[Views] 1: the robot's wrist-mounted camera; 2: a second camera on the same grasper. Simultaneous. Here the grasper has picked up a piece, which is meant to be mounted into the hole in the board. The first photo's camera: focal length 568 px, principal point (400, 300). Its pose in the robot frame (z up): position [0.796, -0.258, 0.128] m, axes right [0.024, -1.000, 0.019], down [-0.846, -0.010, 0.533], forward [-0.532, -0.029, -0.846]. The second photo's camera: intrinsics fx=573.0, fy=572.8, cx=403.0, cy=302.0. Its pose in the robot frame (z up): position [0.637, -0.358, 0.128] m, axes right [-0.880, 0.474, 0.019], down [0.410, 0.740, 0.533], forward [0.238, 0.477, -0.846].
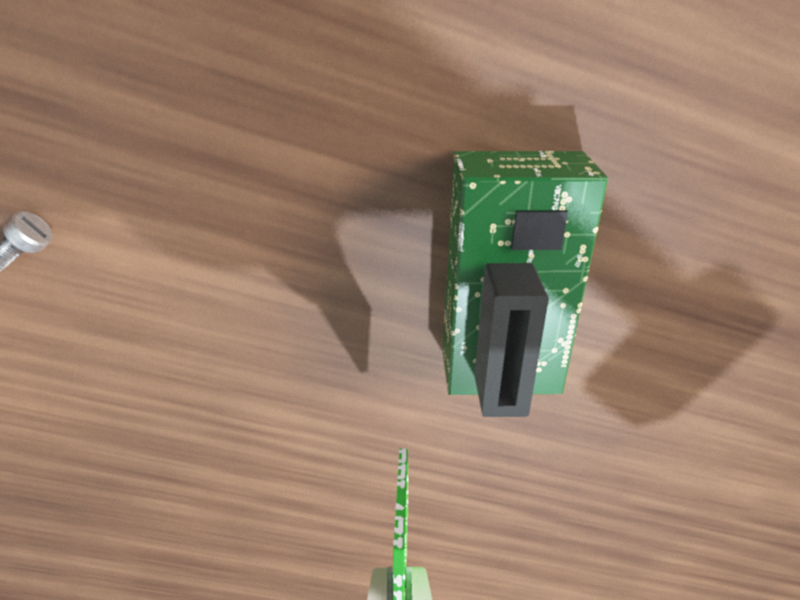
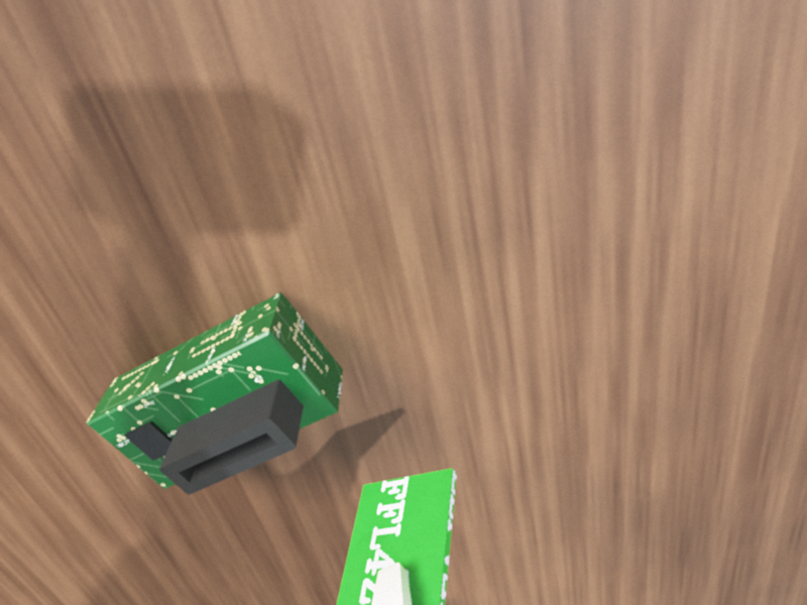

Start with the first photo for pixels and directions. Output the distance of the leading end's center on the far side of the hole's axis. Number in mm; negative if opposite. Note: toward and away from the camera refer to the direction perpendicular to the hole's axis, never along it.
32
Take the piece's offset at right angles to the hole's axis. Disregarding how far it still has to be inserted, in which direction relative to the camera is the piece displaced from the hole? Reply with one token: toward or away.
away
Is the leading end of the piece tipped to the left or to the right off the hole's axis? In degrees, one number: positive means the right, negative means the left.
1
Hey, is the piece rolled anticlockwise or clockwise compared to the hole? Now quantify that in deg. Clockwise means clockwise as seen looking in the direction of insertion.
0°
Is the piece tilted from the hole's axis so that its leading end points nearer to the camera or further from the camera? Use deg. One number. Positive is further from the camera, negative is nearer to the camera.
13
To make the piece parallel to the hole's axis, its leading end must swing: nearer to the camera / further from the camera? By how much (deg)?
nearer, 13°
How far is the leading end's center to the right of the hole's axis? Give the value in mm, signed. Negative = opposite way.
-29
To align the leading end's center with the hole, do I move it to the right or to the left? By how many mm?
right, 29 mm
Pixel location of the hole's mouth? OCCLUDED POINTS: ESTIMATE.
(513, 360)
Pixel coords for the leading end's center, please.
(403, 490)
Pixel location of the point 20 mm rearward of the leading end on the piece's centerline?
(400, 553)
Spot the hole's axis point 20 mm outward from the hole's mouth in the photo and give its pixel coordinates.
(533, 428)
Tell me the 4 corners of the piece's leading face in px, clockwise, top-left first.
(399, 448), (408, 448), (407, 531), (398, 530)
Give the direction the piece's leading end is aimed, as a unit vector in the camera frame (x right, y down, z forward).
[0.03, -0.33, 0.94]
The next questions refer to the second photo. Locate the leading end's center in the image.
(408, 478)
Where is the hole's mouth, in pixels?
(226, 458)
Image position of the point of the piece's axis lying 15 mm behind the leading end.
(398, 540)
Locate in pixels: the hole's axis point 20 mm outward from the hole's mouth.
(203, 532)
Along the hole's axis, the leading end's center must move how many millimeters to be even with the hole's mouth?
4 mm
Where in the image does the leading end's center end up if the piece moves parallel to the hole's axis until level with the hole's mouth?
(408, 464)
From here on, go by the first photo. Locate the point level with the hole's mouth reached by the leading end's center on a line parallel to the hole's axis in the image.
(402, 476)
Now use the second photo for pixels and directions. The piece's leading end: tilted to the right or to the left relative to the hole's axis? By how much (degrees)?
right, 8°
